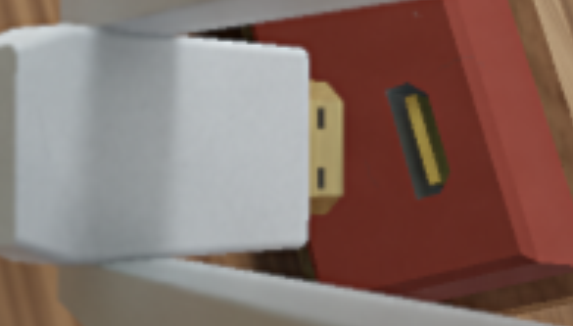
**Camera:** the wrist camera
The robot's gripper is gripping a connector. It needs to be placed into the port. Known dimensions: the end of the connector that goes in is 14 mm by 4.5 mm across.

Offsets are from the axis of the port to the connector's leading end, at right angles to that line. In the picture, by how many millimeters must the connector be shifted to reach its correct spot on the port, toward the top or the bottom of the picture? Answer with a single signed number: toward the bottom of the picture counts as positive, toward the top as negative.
-3.4 mm

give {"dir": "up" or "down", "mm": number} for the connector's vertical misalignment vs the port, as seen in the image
{"dir": "down", "mm": 3.4}

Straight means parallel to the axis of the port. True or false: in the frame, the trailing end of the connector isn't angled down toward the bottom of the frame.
False

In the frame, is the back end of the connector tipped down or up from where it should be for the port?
down

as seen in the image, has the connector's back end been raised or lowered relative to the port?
it's been lowered.

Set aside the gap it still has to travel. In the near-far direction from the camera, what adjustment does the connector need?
Move it farther from the camera.

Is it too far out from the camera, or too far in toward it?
Too far in toward the camera, 1.9 mm.

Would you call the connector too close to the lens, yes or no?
Yes

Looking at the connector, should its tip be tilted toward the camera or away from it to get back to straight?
away

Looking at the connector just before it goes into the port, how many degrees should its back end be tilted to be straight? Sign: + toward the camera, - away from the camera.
+3°

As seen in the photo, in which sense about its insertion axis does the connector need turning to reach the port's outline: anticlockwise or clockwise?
anticlockwise
